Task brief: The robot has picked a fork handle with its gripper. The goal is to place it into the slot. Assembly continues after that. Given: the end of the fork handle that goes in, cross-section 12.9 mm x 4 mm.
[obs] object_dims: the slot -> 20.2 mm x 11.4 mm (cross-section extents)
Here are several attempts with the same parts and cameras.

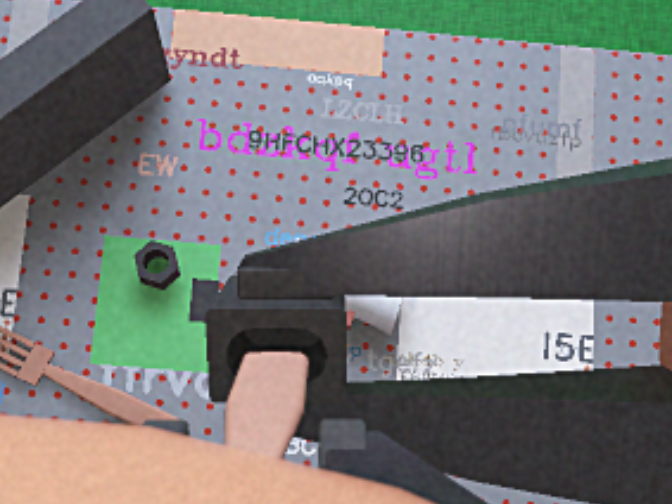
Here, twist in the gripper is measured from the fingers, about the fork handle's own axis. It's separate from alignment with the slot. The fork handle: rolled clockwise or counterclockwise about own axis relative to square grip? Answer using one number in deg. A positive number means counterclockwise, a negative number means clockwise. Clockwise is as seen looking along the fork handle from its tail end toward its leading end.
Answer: 0.0
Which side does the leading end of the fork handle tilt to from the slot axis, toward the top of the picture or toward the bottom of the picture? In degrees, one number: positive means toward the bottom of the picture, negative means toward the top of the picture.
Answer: 0.0
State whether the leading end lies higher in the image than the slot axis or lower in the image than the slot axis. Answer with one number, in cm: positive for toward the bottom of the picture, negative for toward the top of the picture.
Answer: 0.00
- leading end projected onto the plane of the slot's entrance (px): [276, 356]

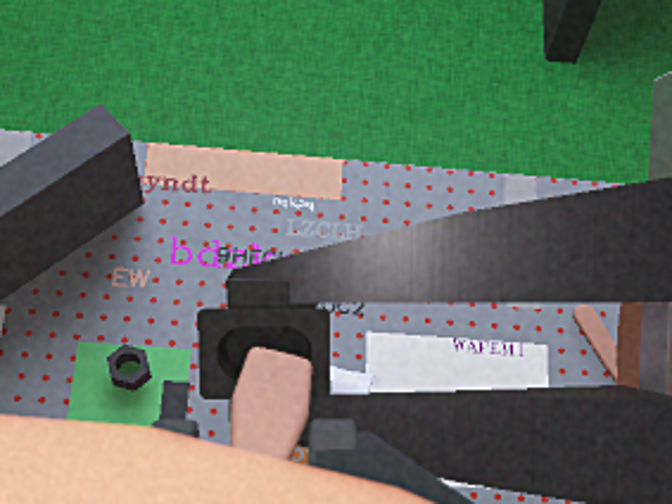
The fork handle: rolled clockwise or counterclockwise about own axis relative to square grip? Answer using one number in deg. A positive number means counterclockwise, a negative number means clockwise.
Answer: -14.1
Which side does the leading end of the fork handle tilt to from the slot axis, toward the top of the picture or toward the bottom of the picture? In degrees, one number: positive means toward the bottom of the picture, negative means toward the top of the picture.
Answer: -10.1
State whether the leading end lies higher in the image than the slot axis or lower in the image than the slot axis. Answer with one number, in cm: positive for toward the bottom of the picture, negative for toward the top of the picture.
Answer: 0.02
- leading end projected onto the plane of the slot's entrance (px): [280, 354]

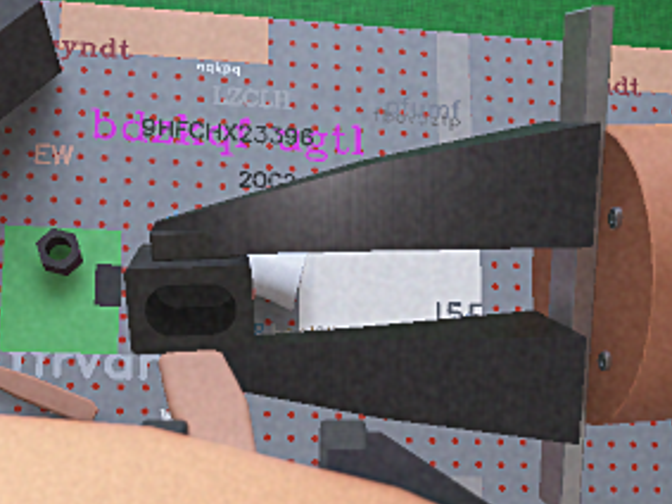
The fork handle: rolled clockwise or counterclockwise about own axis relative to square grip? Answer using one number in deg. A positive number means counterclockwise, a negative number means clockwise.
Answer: -0.1
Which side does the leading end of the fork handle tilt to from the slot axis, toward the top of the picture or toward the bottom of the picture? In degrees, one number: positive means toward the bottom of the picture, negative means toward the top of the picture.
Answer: -0.3
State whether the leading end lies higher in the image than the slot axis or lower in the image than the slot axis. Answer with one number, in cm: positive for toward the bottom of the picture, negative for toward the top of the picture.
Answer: 0.41
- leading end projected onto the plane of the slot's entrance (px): [193, 328]

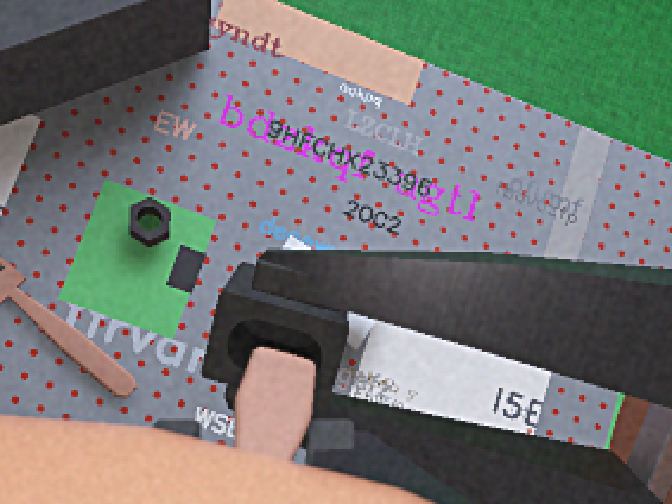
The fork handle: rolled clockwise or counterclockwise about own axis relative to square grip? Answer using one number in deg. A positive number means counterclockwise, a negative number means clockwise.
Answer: -15.6
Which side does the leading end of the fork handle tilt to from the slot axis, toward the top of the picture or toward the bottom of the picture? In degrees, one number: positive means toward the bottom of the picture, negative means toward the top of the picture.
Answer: 0.1
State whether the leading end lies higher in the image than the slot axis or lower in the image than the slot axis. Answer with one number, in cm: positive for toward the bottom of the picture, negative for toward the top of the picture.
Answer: -0.10
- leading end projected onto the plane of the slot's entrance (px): [287, 346]

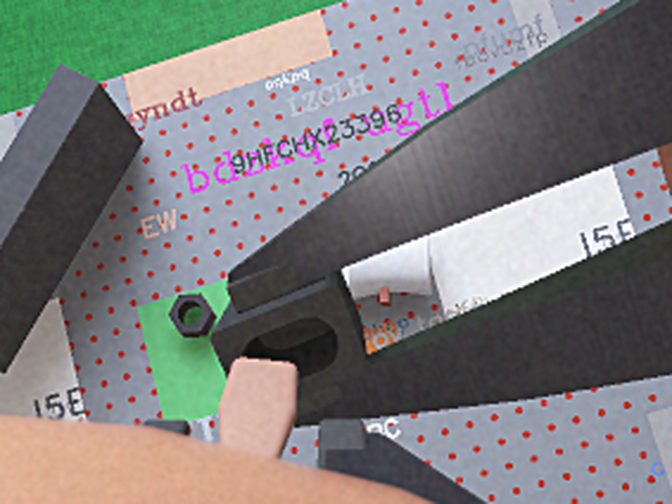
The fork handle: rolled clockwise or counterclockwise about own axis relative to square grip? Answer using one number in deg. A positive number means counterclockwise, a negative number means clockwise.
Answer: -6.3
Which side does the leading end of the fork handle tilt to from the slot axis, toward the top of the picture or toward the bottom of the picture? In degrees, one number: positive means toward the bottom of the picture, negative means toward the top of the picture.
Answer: 1.7
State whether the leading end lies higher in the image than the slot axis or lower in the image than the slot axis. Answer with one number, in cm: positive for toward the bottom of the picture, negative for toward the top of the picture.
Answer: 0.19
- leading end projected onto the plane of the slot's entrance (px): [266, 362]
